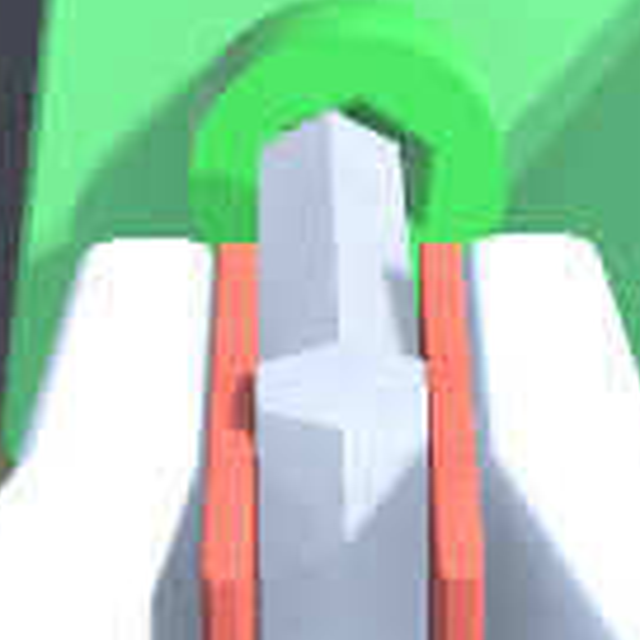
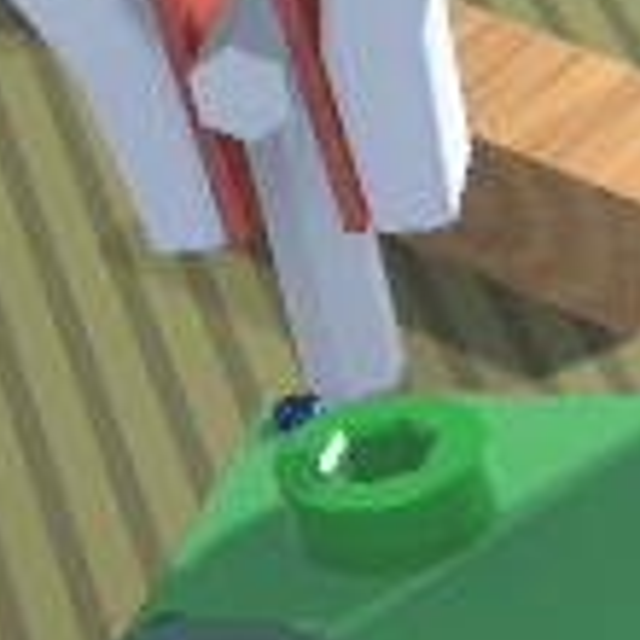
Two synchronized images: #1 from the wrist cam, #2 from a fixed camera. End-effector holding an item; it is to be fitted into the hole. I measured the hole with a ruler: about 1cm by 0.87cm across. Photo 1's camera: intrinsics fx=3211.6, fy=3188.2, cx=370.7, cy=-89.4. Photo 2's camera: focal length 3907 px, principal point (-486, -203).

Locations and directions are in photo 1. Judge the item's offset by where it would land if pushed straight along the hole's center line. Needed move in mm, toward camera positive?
-2.9 mm
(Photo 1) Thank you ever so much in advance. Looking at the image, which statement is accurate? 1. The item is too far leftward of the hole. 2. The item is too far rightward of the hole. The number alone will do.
1
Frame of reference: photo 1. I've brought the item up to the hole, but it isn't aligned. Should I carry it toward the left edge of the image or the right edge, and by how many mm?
The right edge, 1.2 mm
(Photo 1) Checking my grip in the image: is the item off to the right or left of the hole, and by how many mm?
Left, 1.2 mm
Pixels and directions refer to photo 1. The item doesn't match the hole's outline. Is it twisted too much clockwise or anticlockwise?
anticlockwise
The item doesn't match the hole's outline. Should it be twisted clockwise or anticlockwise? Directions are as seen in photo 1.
clockwise
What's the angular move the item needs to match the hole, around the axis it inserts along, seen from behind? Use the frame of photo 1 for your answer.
8 degrees clockwise
